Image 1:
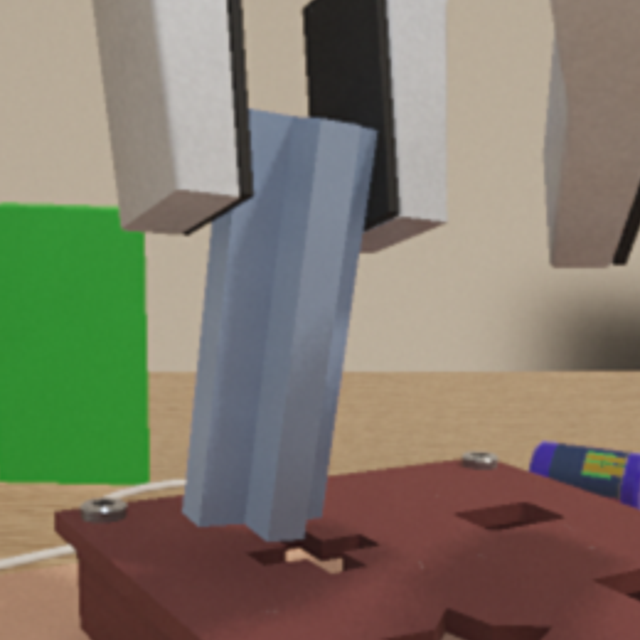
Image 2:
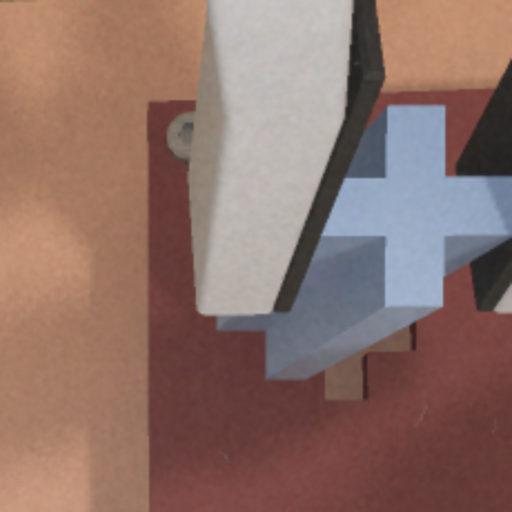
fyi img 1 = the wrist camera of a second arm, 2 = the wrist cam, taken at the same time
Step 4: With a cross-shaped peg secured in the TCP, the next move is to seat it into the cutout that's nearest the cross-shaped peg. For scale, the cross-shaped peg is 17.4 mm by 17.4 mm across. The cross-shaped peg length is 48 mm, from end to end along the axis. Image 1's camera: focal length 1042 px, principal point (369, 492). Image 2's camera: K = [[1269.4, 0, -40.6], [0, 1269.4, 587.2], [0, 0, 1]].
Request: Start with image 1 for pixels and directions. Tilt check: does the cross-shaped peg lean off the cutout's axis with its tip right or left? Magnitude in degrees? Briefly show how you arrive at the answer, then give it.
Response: Tip at (253, 515)
30 mm back along its center line: (282, 280)
If it were straight, that would be at (255, 277)
The difference has a component of 27.4 px right
At about 8.38 px/mm, that's 27.4 / 8.38 = 3.3 mm
Its back end leans asin(3.3 / 30) = 6° that way, so its tip points left
Answer: Left, 6°
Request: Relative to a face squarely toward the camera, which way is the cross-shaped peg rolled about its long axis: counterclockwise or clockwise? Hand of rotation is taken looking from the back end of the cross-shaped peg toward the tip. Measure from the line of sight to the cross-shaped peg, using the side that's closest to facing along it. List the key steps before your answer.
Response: Across its tip, its midline runs from (190, 519) to (312, 511)
Square to the camera, that would run from (185, 507) to (320, 523)
So it's rolled about 29° counterclockwise
Answer: Counterclockwise
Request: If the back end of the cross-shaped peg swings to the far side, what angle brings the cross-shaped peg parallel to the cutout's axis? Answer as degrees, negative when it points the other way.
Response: 2
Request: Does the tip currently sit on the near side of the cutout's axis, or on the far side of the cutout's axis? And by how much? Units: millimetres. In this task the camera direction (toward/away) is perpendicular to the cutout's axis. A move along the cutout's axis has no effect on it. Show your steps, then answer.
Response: Image 1: tip at (253, 515), cutout at (314, 549)
Image 2: tip at (286, 309), cutout at (345, 331)
Let g be the gap along the axis, d the offset away from image 1's camera, and s the offset to the right in image 1
s ≈ -8.0 mm
In image 1 it looks 4.2 mm out along the axis: 0.95 g + 0.33 d + 0.01 s = 4.2
In image 2 it looks -2.0 mm out along the axis: 0.31 g + 0.94 d + 0.15 s = -2.0
Solving: g = 5.4 mm, d = -2.6 mm
Answer: Near side, 2.6 mm
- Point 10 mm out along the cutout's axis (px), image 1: (316, 476)
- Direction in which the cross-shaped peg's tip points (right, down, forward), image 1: [-0.15, 0.94, 0.30]
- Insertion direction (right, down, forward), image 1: [-0.04, 0.96, 0.27]
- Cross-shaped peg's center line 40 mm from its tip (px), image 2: (385, 230)
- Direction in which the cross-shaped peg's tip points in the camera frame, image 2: [0.02, -0.03, 1.00]
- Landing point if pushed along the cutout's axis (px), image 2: (279, 321)
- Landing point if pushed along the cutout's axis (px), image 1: (253, 555)
